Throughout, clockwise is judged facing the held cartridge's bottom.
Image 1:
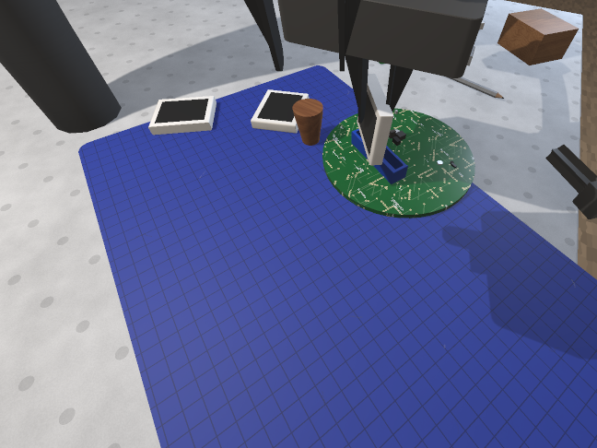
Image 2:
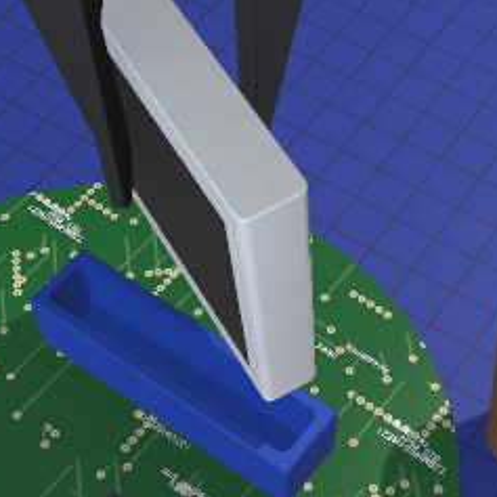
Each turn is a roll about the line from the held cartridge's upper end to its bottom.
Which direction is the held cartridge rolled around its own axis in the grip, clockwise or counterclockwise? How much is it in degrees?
30.2° clockwise
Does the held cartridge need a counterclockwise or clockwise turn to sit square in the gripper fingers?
Counterclockwise
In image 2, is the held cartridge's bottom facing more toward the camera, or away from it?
Away
